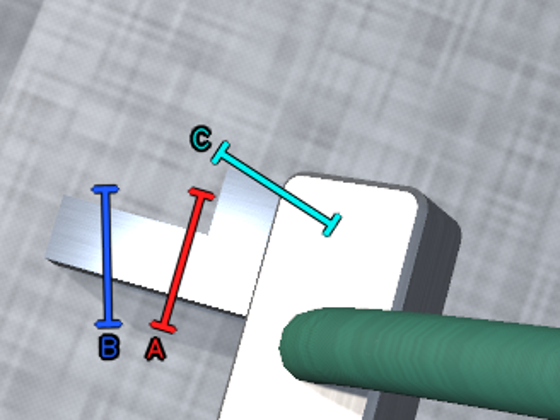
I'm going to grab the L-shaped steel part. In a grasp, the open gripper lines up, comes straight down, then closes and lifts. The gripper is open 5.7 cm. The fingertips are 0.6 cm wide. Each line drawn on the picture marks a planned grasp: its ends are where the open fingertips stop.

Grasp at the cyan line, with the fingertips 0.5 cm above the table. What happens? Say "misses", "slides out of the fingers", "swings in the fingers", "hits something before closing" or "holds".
slides out of the fingers
